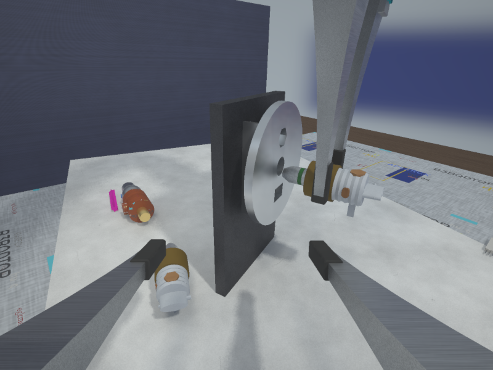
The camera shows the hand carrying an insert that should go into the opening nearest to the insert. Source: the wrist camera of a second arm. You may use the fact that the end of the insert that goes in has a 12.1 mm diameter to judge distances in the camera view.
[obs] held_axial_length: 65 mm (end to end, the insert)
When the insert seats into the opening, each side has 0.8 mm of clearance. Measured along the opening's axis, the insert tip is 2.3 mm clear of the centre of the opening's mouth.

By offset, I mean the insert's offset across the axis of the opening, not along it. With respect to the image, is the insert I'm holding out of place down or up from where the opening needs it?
down
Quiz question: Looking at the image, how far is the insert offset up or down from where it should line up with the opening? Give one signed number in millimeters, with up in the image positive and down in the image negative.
-3.9 mm
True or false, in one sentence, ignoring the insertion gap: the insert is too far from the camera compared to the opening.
True, it is too far from the camera.
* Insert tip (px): (284, 172)
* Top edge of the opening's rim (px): (282, 156)
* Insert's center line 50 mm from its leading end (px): (356, 188)
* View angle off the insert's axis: 69 deg
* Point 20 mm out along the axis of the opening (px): (307, 171)
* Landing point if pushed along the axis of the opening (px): (281, 171)
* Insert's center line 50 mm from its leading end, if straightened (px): (357, 188)
